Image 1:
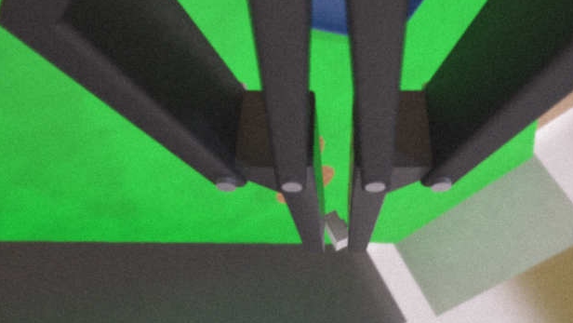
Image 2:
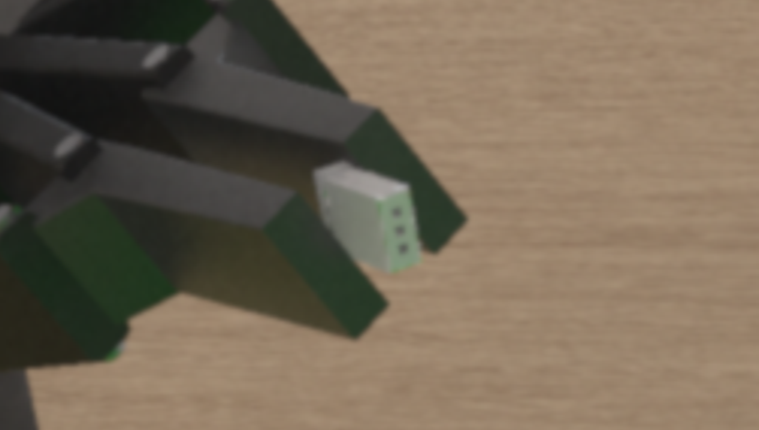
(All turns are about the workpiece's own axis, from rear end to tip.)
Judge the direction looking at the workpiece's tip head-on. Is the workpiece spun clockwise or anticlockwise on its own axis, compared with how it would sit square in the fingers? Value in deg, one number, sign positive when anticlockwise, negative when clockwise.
-28
